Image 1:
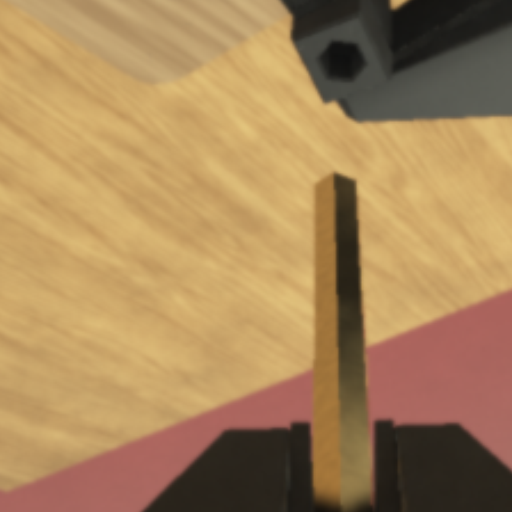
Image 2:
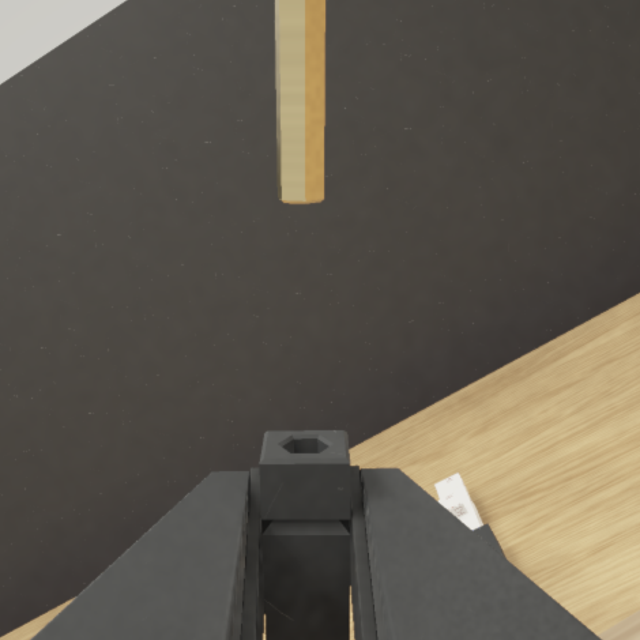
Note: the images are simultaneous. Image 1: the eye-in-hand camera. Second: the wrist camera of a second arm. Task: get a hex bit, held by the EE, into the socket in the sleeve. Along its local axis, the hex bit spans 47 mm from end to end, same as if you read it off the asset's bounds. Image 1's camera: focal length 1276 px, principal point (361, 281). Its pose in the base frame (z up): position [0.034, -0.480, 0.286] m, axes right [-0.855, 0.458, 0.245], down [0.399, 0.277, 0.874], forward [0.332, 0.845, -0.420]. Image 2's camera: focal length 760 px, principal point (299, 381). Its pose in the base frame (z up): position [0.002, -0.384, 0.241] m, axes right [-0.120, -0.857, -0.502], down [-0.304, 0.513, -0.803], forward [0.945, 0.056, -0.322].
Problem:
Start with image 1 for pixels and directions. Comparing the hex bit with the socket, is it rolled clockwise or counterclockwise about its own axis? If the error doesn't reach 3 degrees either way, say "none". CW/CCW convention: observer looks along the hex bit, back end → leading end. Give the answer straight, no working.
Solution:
Clockwise

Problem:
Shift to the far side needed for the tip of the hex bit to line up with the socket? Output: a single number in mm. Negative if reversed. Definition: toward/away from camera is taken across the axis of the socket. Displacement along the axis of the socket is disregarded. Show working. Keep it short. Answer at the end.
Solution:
Image 1: leading end at (336, 190), socket at (341, 61)
Image 2: leading end at (300, 201), socket at (305, 443)
Let g be the gap along the axis, d the offset away from image 1's camera, and s the offset to the right in image 1
s ≈ 0.1 mm
In image 1 it looks 11.2 mm out along the axis: 0.48 g + 0.88 d = 11.2
In image 2 it looks 21.1 mm out along the axis: 0.92 g + 0.18 d - 0.34 s = 21.1
Solving: g = 22.9 mm, d = 0.2 mm
Final answer: -0.2

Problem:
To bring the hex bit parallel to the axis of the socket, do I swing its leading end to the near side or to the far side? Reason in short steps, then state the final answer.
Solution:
If it were straight, the hex bit would be seen about 35° from end-on
It's seen about 33° from end-on
Its back end leans 35 - 33 = 2° to the near side, so its leading end points to the far side
Final answer: Near side

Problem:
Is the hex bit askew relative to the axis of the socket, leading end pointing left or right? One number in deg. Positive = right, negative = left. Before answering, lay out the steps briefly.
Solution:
Leading end at (336, 190)
30 mm back along its center line: (342, 428)
If it were straight, that would be at (324, 438)
The difference has a component of 17.0 px right
At about 14.56 px/mm, that's 17.0 / 14.56 = 1.2 mm
Its back end leans asin(1.2 / 30) = 2° that way, so its leading end points left
Final answer: -2

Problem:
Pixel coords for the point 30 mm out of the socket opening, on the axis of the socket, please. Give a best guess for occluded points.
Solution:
(332, 238)

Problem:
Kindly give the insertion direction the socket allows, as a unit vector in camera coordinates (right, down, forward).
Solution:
[0.01, -0.62, 0.78]

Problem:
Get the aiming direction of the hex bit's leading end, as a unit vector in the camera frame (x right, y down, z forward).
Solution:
[-0.03, -0.60, 0.80]

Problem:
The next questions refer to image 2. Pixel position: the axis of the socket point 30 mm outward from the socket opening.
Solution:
(300, 114)

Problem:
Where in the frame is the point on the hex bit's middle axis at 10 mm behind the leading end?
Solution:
(300, 77)

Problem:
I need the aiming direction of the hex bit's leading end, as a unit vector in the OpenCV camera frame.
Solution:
[0.00, 0.94, 0.35]

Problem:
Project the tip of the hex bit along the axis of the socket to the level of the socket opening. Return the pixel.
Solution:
(304, 443)

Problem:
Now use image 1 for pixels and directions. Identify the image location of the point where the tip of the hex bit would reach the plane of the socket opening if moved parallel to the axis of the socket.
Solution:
(342, 62)
